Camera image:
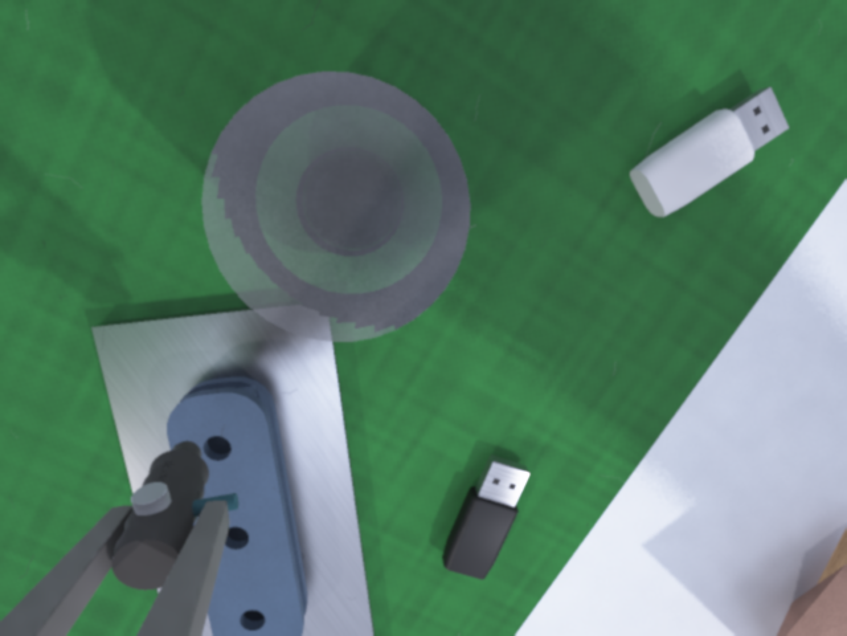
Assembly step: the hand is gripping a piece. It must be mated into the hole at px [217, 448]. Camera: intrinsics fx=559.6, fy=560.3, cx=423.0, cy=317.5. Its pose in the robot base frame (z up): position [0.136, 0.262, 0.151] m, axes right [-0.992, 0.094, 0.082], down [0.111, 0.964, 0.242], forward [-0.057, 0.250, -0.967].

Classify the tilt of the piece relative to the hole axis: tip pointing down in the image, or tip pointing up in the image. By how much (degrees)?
Up, 7°
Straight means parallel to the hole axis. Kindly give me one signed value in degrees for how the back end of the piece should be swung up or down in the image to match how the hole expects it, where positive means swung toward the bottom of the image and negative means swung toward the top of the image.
-7°
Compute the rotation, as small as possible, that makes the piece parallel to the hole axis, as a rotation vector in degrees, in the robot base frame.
[8, 5, 0]
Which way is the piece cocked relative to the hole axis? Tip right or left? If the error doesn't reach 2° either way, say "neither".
Left
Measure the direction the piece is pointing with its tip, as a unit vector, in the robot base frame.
[0.09, -0.14, -0.99]
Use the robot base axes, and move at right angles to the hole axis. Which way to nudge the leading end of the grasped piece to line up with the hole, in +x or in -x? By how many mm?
+x, 1.3 mm
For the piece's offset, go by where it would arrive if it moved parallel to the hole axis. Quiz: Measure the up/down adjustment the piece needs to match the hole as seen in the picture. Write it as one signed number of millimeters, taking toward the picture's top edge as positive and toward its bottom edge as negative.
-10.3 mm
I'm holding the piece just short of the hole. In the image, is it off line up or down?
up
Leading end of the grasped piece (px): [187, 450]
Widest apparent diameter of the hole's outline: 28 px
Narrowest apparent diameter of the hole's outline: 25 px
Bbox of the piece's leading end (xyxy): [175, 440, 199, 460]
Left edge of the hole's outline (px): [203, 448]
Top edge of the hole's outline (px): [216, 435]
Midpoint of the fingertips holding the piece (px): [173, 512]
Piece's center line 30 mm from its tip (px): [150, 555]
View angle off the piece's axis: 35°
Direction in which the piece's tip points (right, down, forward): [-0.18, -0.36, 0.92]
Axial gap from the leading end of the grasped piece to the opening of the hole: 21.1 mm
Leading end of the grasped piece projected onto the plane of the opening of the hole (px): [214, 410]
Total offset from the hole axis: 10.3 mm
